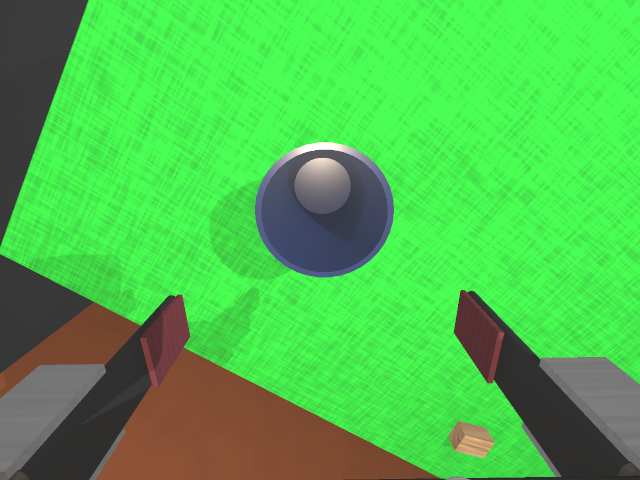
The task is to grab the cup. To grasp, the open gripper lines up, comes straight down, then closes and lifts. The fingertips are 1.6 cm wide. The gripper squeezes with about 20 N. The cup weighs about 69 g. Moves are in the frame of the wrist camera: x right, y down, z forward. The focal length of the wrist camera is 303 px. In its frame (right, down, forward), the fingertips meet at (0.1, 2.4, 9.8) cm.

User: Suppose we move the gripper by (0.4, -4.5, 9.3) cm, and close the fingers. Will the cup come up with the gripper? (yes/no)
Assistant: yes

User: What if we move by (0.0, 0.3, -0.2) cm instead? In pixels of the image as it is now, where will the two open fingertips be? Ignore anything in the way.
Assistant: (184, 326) and (459, 322)

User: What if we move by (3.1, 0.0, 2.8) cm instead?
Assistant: (292, 298) and (500, 295)

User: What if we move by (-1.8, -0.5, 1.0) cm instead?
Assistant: (147, 294) and (392, 290)

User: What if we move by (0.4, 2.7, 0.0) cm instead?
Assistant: (198, 399) and (468, 396)

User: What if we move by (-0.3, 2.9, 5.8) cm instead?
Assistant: (230, 343) and (400, 341)

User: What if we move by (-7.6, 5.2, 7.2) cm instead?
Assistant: (107, 376) and (262, 374)

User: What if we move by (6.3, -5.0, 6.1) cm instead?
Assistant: (357, 191) and (523, 188)

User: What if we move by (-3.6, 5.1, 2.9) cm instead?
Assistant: (129, 420) and (338, 417)
